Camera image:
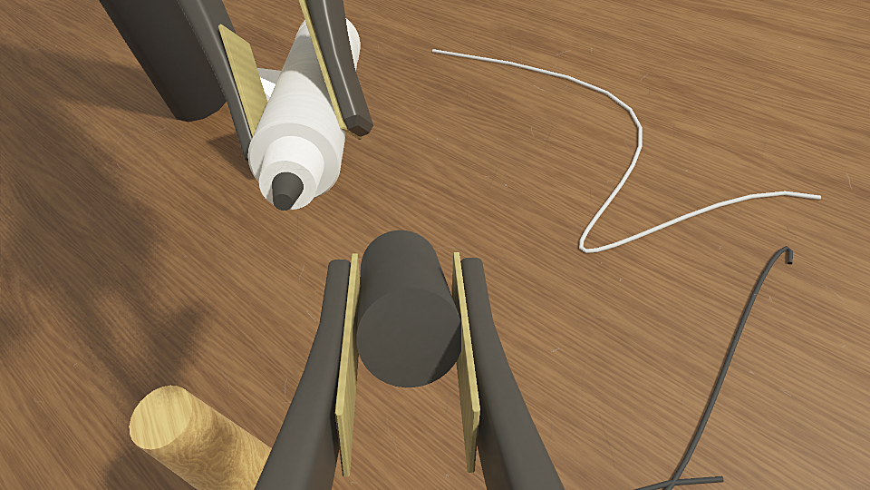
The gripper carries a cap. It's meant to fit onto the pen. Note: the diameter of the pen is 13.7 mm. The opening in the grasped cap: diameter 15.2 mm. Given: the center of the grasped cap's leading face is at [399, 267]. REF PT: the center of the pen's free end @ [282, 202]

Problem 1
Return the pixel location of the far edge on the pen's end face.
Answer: [282, 210]

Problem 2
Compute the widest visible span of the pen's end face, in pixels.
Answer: 20 px

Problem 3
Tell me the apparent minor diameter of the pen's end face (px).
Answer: 16 px

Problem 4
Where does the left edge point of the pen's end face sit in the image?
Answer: [272, 201]

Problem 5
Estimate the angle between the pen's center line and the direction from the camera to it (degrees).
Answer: 34°

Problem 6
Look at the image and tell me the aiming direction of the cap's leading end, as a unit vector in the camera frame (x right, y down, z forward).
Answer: [-0.10, -0.26, 0.96]

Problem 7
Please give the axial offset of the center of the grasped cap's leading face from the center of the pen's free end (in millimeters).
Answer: 3.2 mm

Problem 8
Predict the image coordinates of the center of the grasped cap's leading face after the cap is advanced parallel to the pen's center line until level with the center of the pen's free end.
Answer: [399, 259]

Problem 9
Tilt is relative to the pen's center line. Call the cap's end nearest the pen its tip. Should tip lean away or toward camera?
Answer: toward

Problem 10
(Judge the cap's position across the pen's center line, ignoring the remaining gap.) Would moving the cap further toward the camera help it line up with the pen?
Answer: Yes

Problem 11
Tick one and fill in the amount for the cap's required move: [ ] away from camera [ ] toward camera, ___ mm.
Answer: Toward camera, 11.0 mm
